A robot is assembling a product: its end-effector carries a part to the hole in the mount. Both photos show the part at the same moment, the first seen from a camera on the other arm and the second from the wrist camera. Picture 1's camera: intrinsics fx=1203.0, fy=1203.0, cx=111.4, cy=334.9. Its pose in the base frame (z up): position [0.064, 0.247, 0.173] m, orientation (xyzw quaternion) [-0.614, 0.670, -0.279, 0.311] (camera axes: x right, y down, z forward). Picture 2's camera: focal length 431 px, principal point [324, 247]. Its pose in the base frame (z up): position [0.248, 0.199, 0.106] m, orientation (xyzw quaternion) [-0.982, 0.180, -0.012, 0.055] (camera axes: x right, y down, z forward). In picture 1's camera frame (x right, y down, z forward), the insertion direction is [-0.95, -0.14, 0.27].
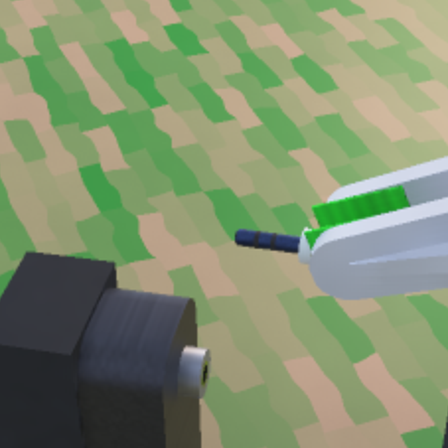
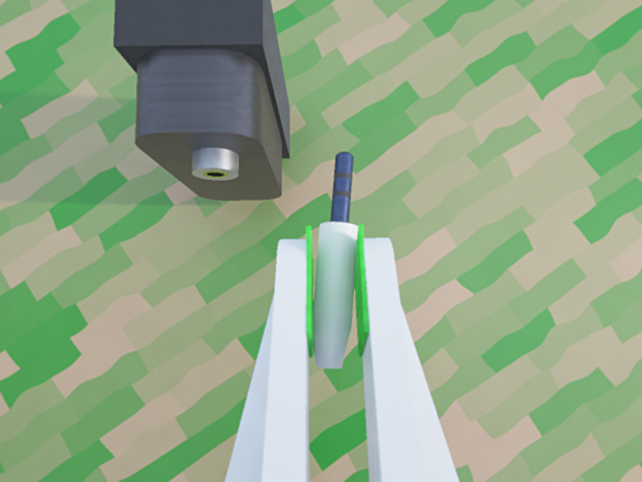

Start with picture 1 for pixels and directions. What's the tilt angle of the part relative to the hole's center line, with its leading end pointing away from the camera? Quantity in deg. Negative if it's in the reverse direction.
+6
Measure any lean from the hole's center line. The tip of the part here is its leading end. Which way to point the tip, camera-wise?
Toward the camera.
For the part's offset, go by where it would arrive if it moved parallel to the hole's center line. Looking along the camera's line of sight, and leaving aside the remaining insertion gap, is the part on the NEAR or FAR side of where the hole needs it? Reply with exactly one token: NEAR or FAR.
FAR
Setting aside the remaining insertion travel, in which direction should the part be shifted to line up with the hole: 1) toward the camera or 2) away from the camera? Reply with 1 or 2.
1
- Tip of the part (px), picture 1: [236, 236]
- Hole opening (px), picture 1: [204, 373]
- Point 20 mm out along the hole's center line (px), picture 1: [307, 388]
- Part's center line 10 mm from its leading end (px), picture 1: [283, 243]
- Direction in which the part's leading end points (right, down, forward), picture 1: [-0.92, -0.16, 0.36]
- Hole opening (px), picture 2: [215, 174]
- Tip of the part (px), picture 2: [344, 154]
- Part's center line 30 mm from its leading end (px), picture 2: [332, 314]
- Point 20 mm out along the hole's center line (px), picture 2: [214, 265]
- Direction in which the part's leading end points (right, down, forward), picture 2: [0.08, -0.98, 0.16]
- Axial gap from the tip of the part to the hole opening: 0 mm
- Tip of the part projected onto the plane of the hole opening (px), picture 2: [344, 152]
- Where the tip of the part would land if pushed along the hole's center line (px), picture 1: [234, 236]
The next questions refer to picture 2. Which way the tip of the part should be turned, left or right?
It should be turned to the left.
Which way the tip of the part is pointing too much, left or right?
It points too much to the right.
